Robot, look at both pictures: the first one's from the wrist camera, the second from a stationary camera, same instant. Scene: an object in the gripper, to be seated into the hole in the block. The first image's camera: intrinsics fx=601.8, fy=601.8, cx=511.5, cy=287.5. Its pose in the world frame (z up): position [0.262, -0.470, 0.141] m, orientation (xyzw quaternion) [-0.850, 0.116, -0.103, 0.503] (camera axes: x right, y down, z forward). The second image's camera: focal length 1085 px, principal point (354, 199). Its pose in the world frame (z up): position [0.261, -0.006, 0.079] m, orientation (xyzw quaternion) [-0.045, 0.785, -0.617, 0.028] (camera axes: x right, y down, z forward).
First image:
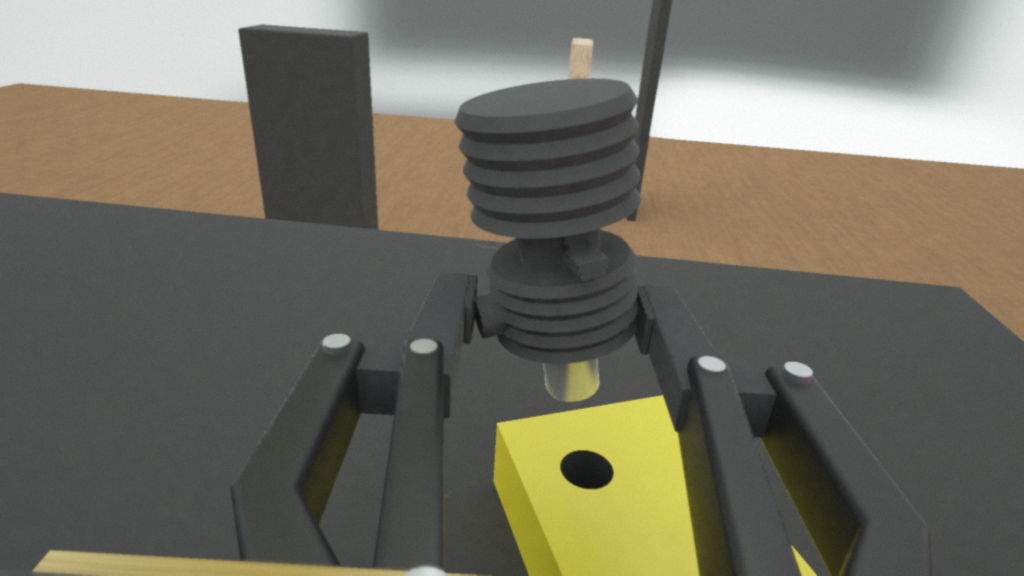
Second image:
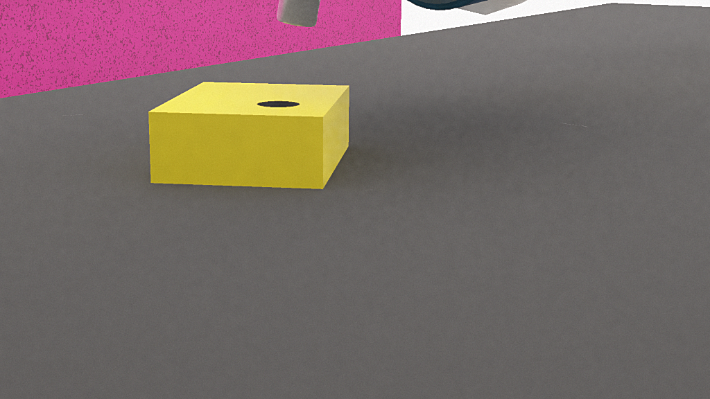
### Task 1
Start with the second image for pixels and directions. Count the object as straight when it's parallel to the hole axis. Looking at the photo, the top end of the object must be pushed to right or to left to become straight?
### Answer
left

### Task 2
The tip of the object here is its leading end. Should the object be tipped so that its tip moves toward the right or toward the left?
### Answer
Its tip should move toward the right.

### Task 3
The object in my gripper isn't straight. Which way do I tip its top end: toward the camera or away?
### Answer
Away from the camera.

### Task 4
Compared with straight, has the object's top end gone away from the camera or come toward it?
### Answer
Toward

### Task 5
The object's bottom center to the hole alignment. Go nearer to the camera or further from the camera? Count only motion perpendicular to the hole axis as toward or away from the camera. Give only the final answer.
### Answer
Further

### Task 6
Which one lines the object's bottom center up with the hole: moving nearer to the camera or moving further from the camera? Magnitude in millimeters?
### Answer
3.1 mm further
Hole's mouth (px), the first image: (586, 468)
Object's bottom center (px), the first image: (572, 385)
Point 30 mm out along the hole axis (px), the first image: (601, 378)
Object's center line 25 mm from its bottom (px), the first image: (563, 297)
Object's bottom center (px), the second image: (296, 22)
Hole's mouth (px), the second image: (278, 104)
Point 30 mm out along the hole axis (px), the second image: (277, 13)
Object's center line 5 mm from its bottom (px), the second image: (298, 7)
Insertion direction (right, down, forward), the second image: [-0.01, 0.97, 0.24]
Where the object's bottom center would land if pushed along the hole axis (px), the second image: (296, 105)
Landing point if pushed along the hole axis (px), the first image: (561, 467)
